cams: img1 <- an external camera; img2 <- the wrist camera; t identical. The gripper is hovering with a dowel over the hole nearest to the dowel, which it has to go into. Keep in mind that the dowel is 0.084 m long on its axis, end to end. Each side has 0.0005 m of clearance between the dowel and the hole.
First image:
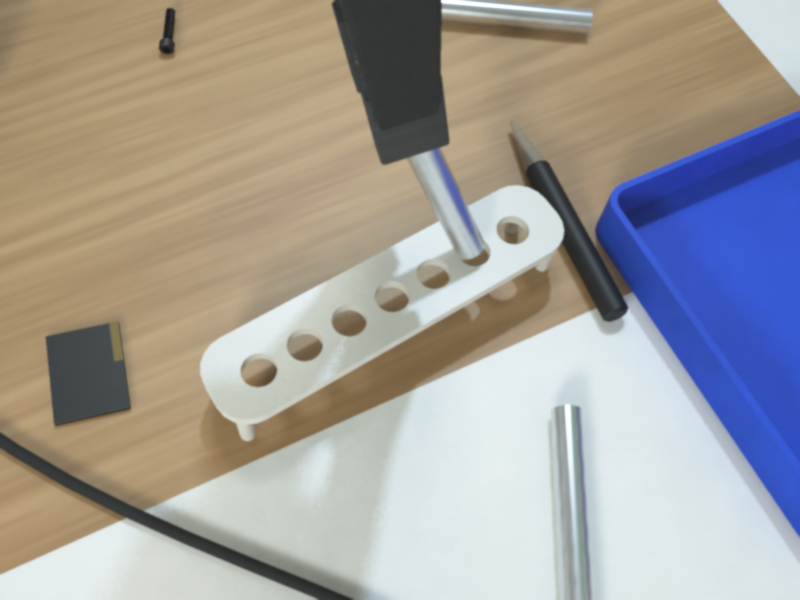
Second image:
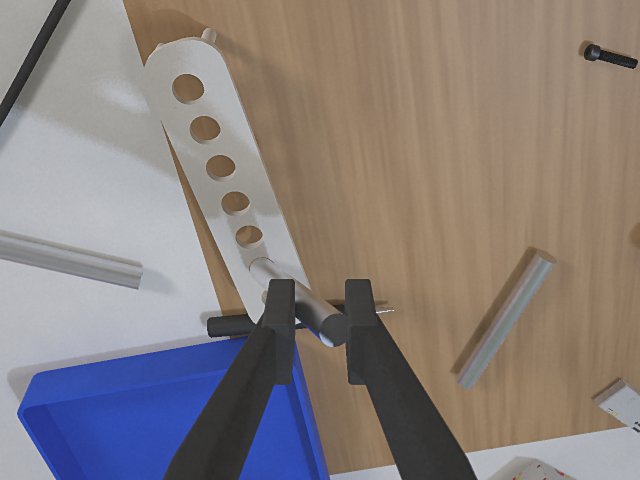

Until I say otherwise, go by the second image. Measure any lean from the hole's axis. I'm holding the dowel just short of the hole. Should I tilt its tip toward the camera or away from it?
Toward the camera.
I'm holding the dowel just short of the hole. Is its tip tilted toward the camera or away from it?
Away from the camera.
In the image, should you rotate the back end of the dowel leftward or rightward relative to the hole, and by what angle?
Leftward, 15°
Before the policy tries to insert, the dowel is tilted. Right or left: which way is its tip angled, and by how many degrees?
Left, 15 degrees
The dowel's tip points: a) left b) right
a
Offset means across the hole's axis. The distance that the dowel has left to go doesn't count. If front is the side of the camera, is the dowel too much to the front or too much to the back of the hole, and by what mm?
Too much to the front, 2.0 mm.
